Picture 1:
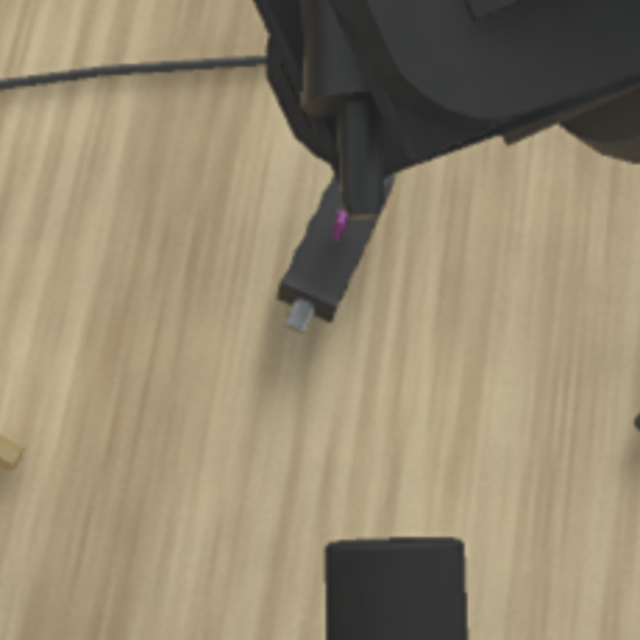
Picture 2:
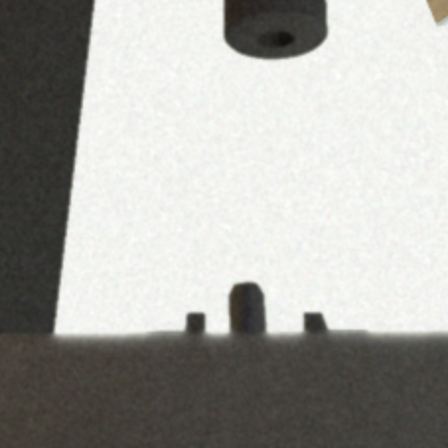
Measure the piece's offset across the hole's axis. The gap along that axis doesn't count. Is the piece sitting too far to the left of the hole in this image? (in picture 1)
Yes
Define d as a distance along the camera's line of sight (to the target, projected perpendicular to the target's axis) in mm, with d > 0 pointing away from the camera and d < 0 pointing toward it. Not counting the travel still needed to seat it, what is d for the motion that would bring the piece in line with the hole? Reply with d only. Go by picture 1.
-3.2
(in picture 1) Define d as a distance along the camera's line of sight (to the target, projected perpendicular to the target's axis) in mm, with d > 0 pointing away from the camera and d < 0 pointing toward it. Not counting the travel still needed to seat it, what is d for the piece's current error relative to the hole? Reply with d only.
3.2
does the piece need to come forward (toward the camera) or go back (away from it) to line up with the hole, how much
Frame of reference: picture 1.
forward, 3.2 mm
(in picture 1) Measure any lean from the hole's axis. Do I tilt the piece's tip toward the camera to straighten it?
Yes.
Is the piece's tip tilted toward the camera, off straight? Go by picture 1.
No.
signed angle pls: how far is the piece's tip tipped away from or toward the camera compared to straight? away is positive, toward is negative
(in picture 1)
+2°
